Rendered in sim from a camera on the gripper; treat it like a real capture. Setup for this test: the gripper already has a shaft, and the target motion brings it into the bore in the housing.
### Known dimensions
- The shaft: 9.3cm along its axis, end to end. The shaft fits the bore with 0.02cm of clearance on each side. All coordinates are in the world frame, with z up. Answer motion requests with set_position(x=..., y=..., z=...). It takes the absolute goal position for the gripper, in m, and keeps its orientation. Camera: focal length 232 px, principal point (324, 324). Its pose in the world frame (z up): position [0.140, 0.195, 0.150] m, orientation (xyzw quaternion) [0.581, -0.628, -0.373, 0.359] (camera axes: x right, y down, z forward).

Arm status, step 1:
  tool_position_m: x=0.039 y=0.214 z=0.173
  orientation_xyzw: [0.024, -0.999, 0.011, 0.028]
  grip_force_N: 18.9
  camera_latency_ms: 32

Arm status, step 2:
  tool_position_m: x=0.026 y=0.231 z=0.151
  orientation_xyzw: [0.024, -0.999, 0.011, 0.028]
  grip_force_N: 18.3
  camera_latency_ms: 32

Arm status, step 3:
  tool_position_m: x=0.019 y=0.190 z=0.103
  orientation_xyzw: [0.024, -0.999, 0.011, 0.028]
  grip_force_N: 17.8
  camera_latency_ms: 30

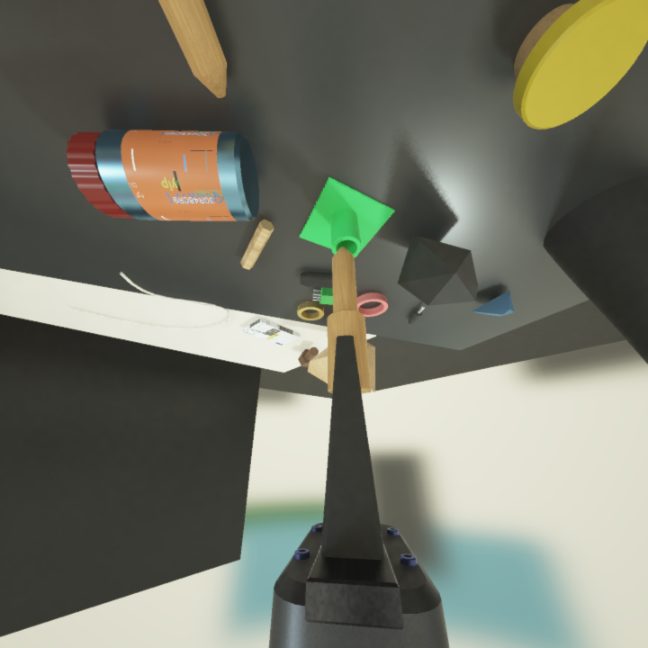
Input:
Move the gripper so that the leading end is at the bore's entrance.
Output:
set_position(x=0.017, y=0.187, z=0.101)
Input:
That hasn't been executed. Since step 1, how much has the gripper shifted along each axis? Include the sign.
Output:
x=-0.020 y=-0.024 z=-0.070
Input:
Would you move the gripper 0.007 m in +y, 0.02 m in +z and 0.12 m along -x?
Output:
set_position(x=-0.101, y=0.197, z=0.123)
